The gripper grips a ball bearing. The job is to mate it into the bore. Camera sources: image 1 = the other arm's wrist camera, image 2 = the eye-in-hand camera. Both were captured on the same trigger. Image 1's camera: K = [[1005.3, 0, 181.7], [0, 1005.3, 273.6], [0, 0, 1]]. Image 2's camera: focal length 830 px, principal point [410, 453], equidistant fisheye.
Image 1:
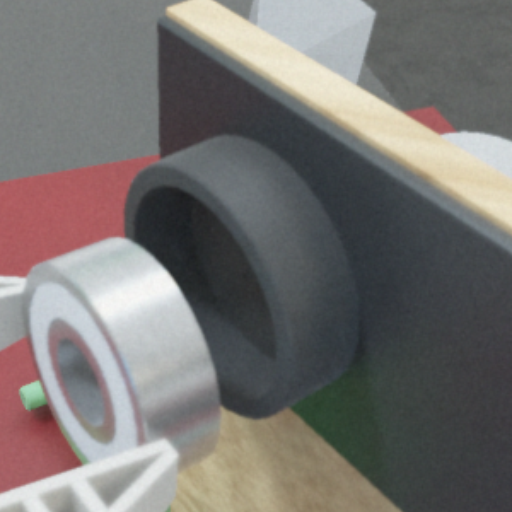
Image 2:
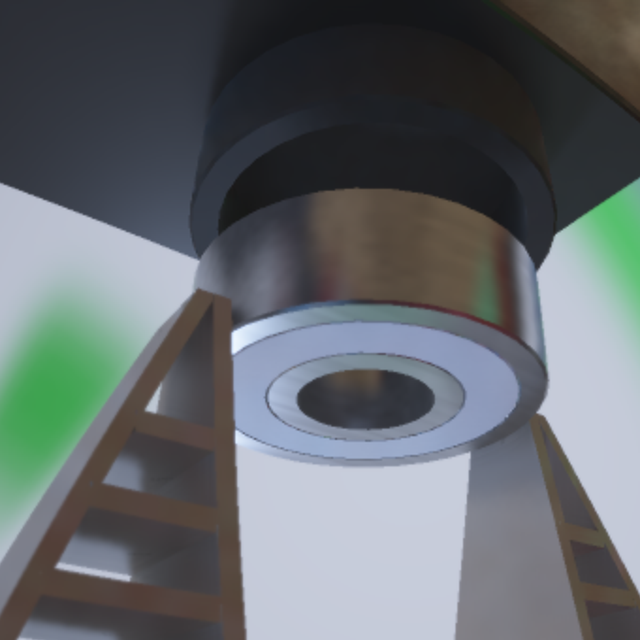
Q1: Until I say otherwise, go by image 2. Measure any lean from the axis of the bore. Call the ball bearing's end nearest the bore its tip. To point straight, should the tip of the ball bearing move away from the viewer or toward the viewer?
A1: away

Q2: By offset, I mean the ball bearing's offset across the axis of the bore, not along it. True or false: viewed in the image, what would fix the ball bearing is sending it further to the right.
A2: True

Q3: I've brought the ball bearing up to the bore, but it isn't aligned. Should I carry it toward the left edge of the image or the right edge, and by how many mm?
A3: The right edge, 0.9 mm

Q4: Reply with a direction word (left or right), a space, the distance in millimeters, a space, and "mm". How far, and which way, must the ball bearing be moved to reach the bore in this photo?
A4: right 0.9 mm

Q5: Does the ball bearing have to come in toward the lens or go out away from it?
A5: out
